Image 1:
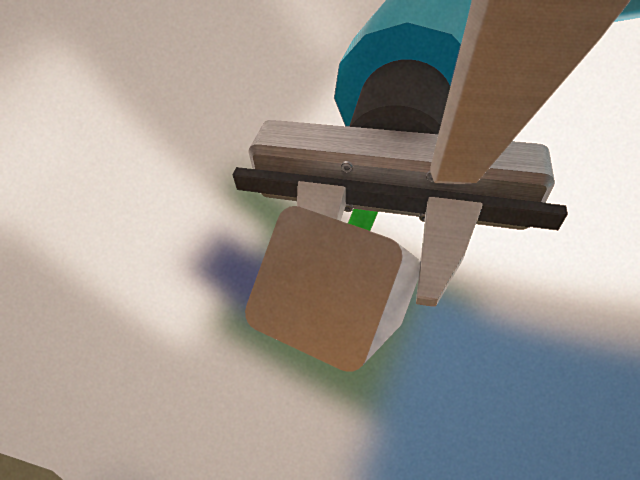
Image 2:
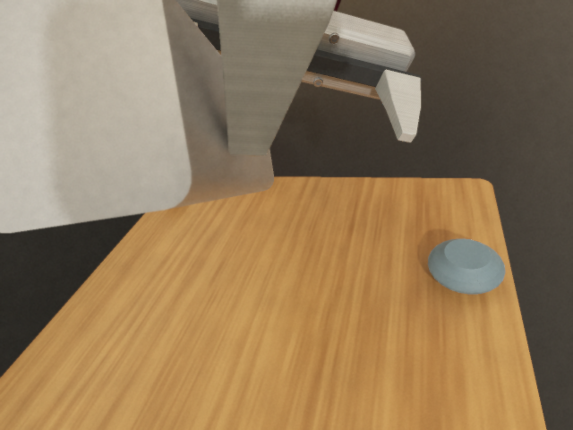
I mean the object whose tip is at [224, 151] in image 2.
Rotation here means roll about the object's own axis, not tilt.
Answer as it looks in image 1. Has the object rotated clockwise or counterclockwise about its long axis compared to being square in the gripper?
Clockwise
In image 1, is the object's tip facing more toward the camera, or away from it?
Toward
